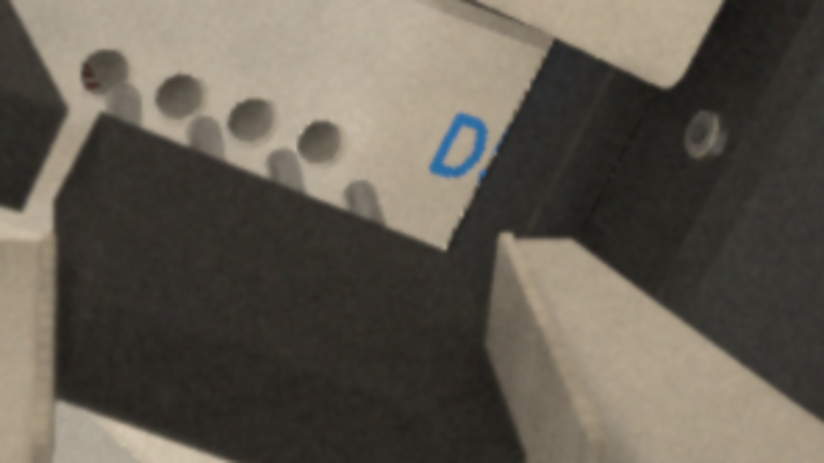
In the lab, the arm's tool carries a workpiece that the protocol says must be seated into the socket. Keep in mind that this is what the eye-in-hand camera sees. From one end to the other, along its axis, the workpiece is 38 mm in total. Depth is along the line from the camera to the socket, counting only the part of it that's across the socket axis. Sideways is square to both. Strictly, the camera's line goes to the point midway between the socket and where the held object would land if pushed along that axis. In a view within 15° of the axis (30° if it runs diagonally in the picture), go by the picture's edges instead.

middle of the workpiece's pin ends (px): x=243, y=147
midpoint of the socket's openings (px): x=216, y=110
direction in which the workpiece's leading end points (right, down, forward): [-0.05, -0.36, 0.93]
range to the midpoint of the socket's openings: 15.2 cm
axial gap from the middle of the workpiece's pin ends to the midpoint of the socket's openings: 8.4 mm
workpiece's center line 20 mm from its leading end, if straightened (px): x=326, y=259
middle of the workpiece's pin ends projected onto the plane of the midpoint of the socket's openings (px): x=214, y=108
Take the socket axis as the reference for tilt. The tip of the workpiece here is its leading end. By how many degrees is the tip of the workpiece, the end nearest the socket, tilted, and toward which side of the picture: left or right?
13° to the right
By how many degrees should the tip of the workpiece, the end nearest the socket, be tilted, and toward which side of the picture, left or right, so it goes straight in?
13° to the left
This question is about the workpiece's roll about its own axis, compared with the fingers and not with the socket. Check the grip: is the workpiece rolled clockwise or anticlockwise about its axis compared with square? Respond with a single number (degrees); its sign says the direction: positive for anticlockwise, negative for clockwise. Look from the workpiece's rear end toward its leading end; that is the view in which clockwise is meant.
-24
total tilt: 14°
